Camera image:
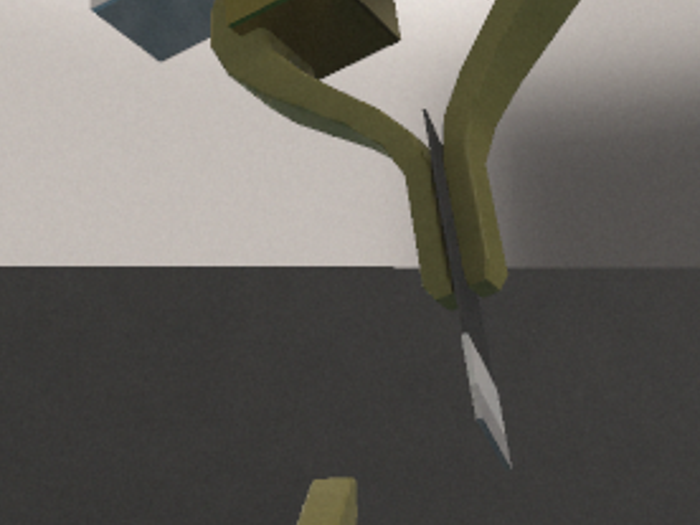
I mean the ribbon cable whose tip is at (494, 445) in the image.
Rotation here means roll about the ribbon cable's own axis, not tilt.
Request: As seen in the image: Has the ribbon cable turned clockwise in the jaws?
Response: yes

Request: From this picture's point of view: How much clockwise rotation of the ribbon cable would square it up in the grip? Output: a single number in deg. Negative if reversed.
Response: -16

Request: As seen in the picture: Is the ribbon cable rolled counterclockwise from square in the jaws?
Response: no

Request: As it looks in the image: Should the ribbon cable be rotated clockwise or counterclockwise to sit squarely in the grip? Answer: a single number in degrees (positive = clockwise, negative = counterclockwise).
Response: -16
